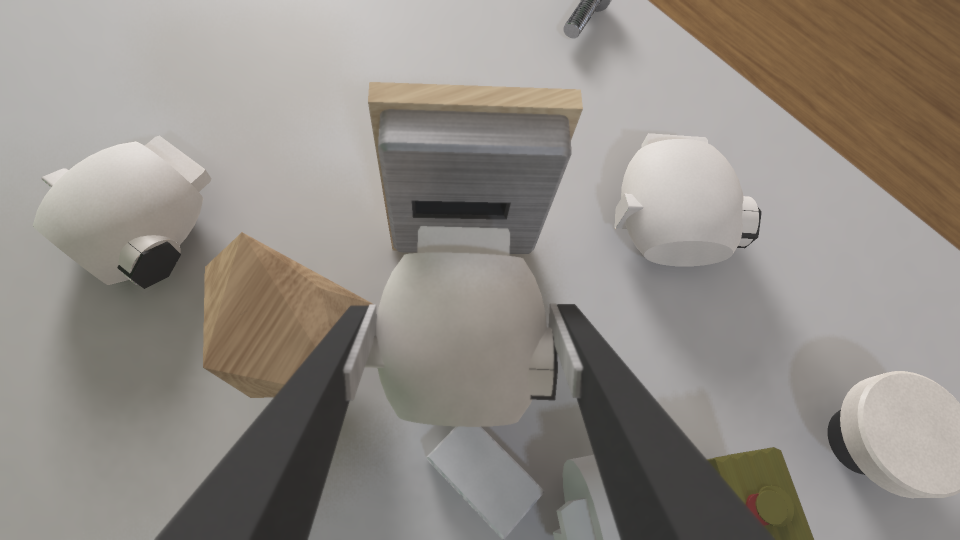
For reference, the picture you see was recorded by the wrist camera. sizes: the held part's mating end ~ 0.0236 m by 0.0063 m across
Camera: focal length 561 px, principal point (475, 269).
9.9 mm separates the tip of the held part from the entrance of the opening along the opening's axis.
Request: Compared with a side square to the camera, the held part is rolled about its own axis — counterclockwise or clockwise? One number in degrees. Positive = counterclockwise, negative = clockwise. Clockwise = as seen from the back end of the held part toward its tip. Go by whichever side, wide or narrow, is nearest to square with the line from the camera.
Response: 4
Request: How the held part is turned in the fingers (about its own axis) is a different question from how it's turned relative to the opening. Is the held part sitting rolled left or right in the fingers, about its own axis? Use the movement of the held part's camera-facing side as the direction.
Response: left
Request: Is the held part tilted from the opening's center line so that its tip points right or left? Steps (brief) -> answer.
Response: Tip at (464, 229)
30 mm back along its center line: (460, 344)
If it were straight, that would be at (465, 340)
The difference has a component of 5.0 px left
At about 4.0 px/mm, that's 5.0 / 4.0 = 1.2 mm
Its back end leans asin(1.2 / 30) = 2° that way, so its tip points right
Answer: right
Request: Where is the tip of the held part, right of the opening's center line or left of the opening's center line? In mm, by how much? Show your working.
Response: Tip at (464, 229), opening at (460, 210)
Gap along the axis ≈ 9.9 mm
Pushed straight in, it lands at (464, 196)
Its miss has a component of 4.0 px right
Scale that way ≈ 3.63 px/mm
Offset = 4.0 / 3.63 = 1.1 mm
Answer: 1.1 mm right
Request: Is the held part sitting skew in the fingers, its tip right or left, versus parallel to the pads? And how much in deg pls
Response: 2° right
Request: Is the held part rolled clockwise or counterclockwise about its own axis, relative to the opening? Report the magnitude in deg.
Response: 6° counterclockwise
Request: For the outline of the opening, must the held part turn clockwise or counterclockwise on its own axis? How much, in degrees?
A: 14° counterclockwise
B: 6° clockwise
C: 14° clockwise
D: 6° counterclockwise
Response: B
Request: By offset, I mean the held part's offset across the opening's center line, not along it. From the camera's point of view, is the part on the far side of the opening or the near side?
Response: The near side
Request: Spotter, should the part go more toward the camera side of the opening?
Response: No
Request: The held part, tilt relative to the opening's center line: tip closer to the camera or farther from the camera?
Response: closer
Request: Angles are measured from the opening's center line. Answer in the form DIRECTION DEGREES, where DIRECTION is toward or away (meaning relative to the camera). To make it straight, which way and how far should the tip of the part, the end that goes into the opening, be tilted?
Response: away 18
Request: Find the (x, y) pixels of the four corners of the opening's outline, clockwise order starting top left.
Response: (414, 202), (507, 204), (503, 218), (415, 216)
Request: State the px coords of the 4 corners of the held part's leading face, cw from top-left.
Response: (420, 226), (507, 228), (507, 231), (423, 229)
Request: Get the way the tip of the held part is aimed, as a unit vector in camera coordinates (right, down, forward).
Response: [0.03, -1.00, 0.07]
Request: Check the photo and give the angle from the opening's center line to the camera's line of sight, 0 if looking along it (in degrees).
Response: 61
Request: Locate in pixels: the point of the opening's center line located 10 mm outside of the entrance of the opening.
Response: (460, 242)
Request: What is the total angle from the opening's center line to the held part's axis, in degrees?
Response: 19
